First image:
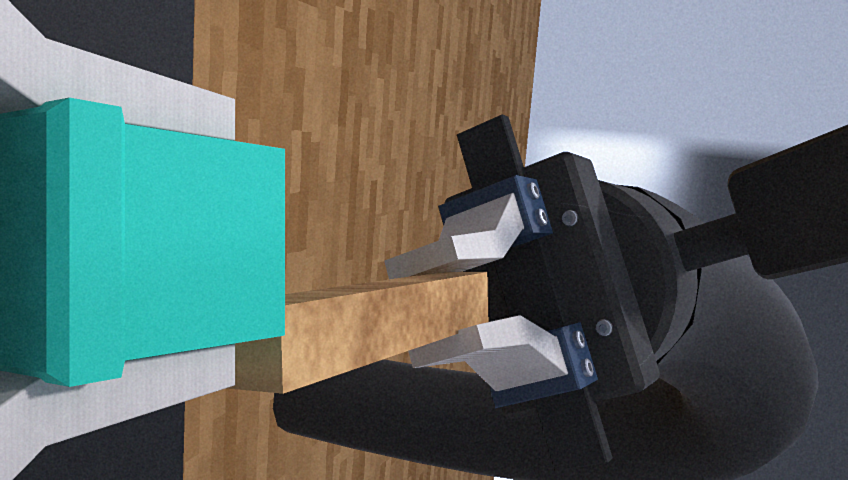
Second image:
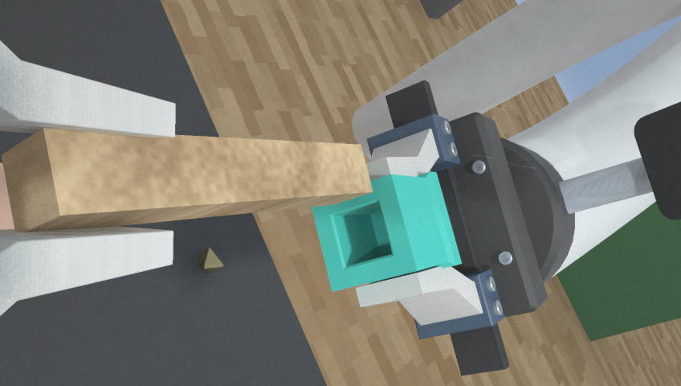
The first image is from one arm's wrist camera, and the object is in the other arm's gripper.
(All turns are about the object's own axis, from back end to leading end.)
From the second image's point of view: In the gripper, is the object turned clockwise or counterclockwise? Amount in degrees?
16.7° counterclockwise
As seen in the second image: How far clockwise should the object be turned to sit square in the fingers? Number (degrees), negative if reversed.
16.7
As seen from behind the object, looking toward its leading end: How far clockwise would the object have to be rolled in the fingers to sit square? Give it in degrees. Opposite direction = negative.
16.7
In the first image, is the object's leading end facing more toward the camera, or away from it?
Toward
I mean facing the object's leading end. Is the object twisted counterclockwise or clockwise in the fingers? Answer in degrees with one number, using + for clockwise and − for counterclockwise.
16.7
